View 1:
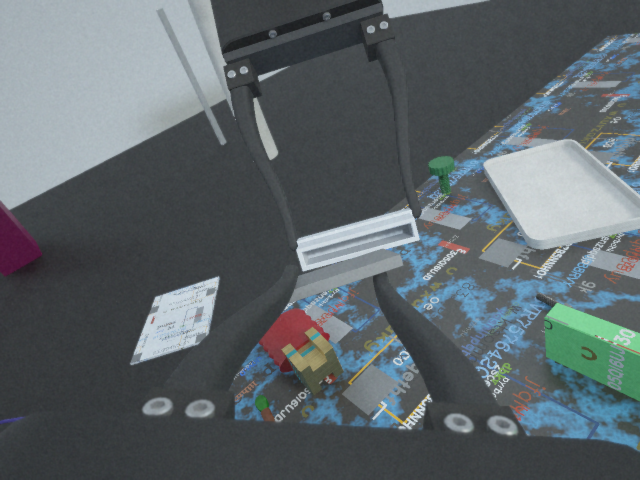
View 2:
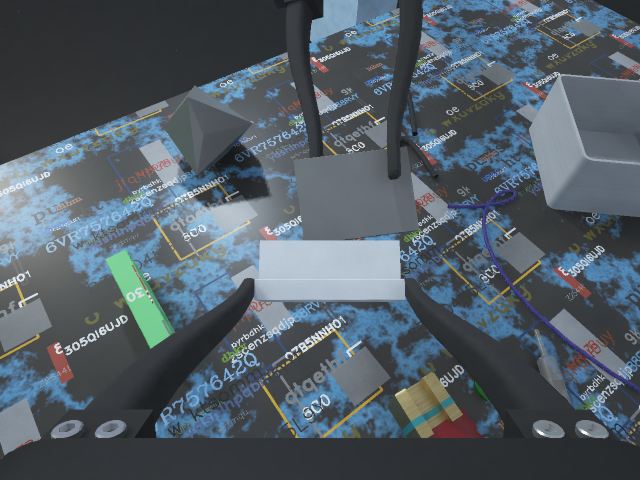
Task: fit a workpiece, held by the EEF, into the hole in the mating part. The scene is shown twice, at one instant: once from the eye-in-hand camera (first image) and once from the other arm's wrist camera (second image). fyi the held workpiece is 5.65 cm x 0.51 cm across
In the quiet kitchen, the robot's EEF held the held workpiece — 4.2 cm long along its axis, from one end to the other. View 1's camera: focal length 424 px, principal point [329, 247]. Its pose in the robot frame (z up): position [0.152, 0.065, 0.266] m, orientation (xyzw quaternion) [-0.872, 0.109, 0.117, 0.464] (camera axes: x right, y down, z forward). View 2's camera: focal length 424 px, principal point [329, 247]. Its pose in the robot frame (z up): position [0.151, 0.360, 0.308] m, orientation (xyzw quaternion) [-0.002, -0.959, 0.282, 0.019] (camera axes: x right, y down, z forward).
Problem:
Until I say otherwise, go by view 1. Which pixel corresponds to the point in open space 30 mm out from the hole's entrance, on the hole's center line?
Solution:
[358, 258]
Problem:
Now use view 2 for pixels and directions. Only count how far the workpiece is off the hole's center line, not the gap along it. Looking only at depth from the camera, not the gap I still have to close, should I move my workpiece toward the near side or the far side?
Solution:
Toward the near side.
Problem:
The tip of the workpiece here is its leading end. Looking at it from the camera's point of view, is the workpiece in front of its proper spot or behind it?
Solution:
behind
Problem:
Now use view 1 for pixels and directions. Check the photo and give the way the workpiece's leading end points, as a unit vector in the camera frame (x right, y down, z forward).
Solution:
[-0.05, -0.06, 1.00]
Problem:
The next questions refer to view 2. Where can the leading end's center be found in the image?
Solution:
[361, 237]
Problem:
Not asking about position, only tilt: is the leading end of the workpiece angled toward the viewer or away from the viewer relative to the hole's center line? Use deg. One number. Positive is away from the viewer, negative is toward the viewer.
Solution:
7
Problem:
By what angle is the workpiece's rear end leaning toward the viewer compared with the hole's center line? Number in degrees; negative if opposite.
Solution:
7
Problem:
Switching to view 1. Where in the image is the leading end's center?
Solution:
[332, 269]
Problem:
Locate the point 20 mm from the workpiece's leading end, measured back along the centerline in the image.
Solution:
[335, 274]
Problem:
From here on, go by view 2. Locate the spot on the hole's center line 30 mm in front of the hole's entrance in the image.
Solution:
[329, 182]
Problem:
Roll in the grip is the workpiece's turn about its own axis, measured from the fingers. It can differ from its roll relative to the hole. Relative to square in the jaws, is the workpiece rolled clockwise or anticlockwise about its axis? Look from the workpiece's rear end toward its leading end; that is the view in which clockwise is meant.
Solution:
Anticlockwise
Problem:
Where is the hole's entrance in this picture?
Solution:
[329, 243]
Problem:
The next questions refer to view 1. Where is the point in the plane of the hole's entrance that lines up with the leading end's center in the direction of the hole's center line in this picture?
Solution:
[333, 267]
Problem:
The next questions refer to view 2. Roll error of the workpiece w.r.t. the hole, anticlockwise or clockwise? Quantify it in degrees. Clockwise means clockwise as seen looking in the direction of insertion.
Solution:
Anticlockwise, 2°
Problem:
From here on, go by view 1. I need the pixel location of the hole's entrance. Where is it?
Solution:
[357, 244]
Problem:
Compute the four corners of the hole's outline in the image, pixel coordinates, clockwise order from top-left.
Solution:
[301, 252], [410, 223], [414, 236], [305, 265]
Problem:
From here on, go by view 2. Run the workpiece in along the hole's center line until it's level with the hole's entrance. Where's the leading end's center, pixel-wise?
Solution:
[361, 246]
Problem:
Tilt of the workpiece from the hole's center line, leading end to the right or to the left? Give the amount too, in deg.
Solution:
Right, 7°
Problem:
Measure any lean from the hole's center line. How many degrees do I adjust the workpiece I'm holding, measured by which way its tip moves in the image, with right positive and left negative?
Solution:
-7°
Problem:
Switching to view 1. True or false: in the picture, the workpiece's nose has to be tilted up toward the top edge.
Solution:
True
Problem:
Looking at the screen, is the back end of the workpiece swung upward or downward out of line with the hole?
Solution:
upward
